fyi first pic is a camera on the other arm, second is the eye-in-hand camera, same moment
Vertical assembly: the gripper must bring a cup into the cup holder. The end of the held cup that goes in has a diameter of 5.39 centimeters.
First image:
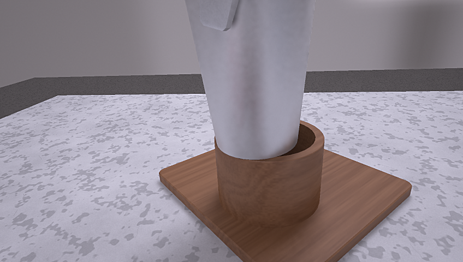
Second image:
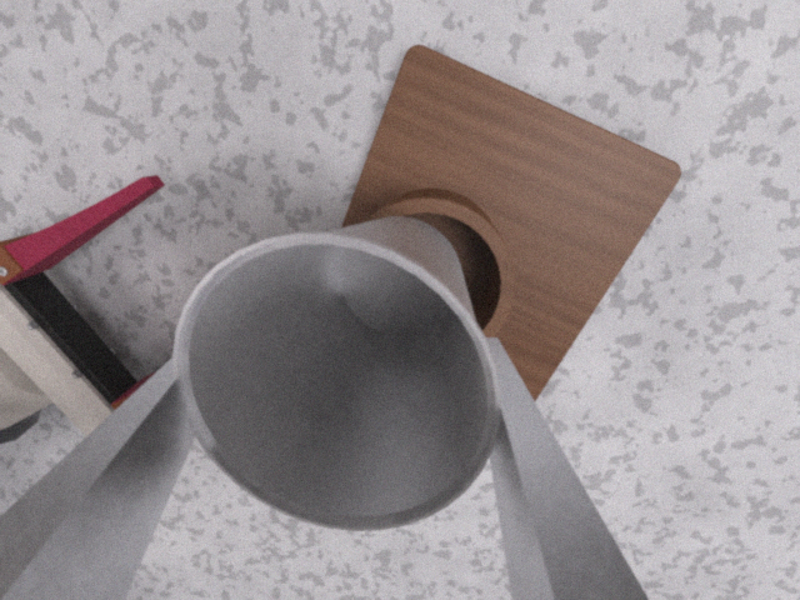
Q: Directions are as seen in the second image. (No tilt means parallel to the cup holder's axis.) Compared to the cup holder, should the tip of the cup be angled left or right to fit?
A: Left.
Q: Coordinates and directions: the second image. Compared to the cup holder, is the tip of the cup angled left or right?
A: Right.
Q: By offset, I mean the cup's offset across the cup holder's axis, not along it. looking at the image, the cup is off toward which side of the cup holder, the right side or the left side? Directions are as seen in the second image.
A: the left side
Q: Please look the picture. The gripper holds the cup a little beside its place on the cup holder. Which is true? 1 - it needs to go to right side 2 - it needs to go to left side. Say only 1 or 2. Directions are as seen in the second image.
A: 1
